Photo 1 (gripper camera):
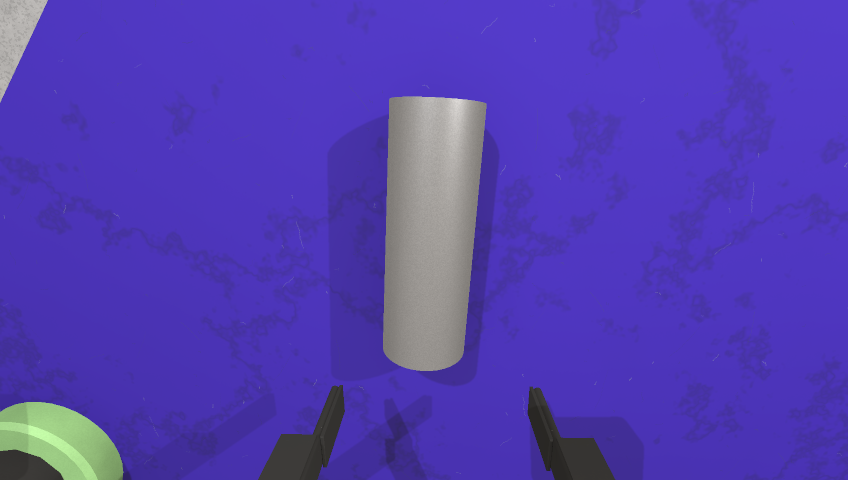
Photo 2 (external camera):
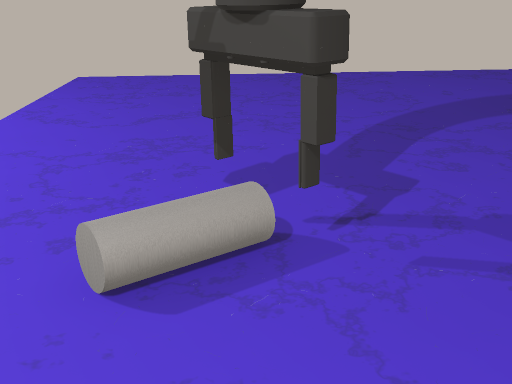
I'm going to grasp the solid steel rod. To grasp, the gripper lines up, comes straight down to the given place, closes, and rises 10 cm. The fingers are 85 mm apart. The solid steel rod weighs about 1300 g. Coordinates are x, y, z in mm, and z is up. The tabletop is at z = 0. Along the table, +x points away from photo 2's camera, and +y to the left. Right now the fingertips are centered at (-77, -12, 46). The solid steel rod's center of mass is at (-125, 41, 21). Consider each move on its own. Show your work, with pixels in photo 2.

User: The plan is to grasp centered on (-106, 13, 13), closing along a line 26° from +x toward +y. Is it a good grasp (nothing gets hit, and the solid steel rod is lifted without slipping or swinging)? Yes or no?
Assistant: Open fingertips: (203, 211) and (254, 255)
Their height above the table: 13 mm
Way in: clear.
The fingers overlap it by 28 mm from their tips.
Width at the pads: 44 mm
Once gripped, the pads press on it about 10° from head-on.
Weight: about 1300 g
Center of mass: (180, 232), 34 mm horizontally from the middle of where it's gripped
That's more twist than the pads can resist.
Answer: No

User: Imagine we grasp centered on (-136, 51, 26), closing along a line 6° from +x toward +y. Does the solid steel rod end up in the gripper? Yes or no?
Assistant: Open fingertips: (164, 207) and (159, 261)
Their height above the table: 26 mm
Way in: clear.
The fingers overlap it by 15 mm from their tips.
They meet a corner or a slope.
That's too steep for friction to hold.
Answer: No

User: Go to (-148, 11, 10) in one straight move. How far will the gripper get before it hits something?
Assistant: Path of the gripper's tip: (263, 170) to (228, 263)
Height above the table: 46 mm to 10 mm
After 53 mm, a finger hits the solid steel rod at (194, 211).
Answer: About 53 mm

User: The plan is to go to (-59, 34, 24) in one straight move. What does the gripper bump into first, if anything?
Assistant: Path of the gripper's tip: (263, 170) to (200, 192)
Height above the table: 46 mm to 24 mm
After 28 mm, a finger hits the solid steel rod at (269, 197).
Answer: The solid steel rod
